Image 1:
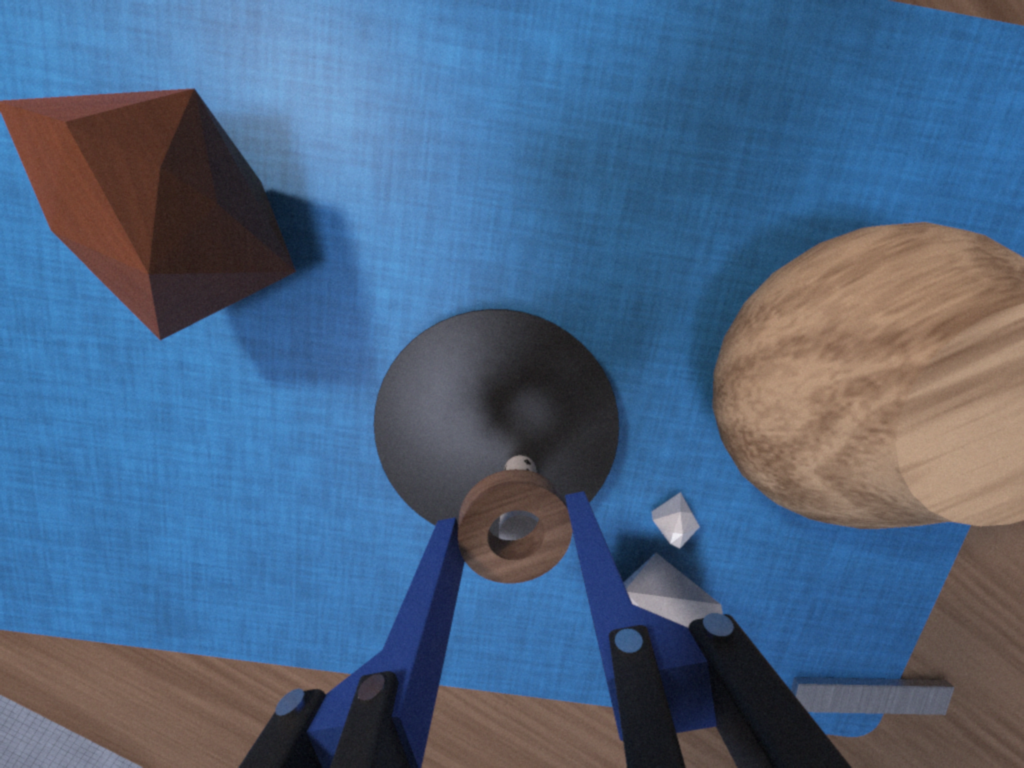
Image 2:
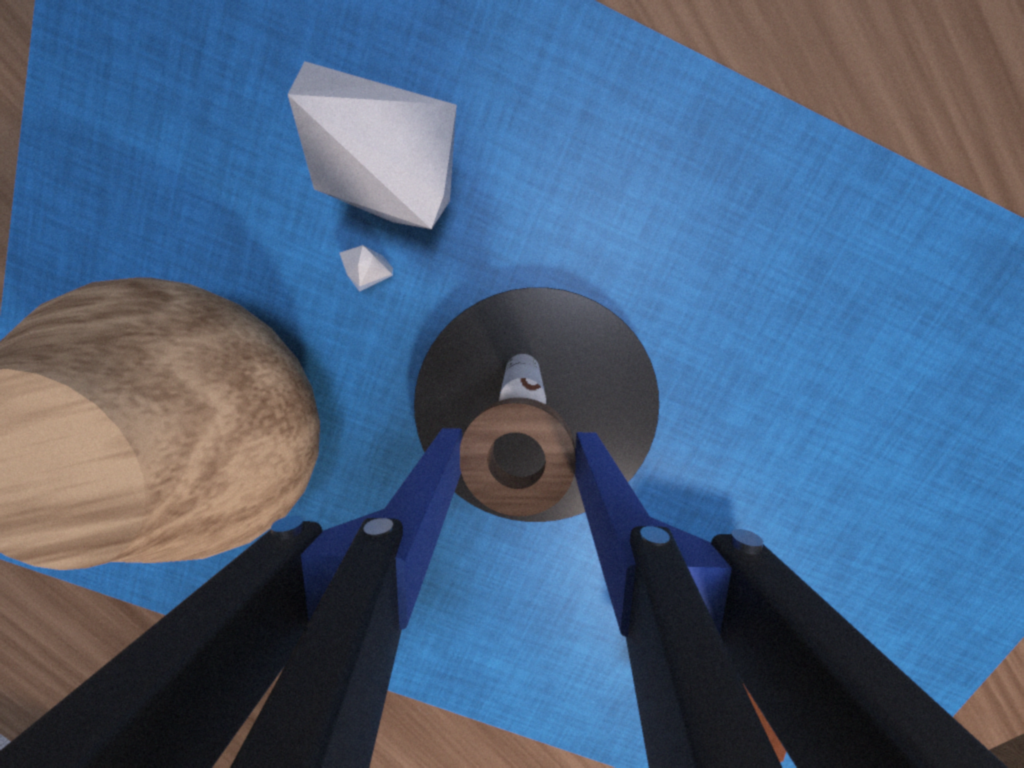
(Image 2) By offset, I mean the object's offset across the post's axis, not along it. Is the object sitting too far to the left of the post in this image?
Yes
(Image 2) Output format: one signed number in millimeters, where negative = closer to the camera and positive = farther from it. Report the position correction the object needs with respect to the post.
-13.7
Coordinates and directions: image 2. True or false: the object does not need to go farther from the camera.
True
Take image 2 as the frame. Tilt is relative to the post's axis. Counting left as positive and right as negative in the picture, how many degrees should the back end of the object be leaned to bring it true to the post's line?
-7°
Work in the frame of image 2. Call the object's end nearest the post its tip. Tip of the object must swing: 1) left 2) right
1
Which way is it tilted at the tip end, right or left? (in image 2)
right
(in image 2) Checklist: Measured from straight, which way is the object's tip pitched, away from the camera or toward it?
The tip is pitched 4° away from the camera.
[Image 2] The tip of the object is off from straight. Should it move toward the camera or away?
toward
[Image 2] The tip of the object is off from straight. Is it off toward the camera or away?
away
